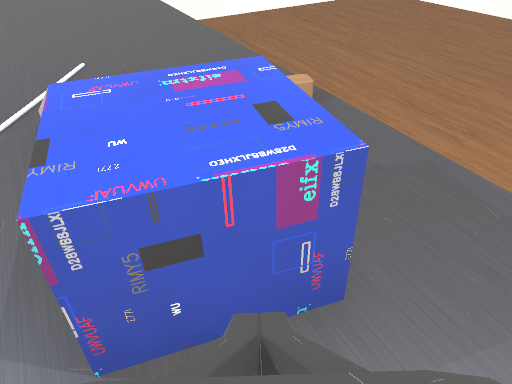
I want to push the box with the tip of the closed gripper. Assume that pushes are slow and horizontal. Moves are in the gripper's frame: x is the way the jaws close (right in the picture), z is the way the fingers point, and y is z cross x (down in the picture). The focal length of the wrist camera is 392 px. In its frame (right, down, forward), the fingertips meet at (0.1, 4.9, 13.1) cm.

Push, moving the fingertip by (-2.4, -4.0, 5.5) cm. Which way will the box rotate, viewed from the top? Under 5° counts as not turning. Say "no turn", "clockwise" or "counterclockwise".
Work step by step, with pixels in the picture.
The push goes from (260, 338) to (206, 211).
In the picture, it goes mostly up.
The center of mass is at (193, 189). Projected to the push's height, it's at (190, 170).
The push's line passes through the center of mass.
Pushing up, through the center of mass, slides it with almost no turn.
Answer: no turn

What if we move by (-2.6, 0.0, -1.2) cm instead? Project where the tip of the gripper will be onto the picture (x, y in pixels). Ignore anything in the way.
(176, 355)

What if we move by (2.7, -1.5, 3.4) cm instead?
(323, 270)

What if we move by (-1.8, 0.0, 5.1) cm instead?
(220, 297)
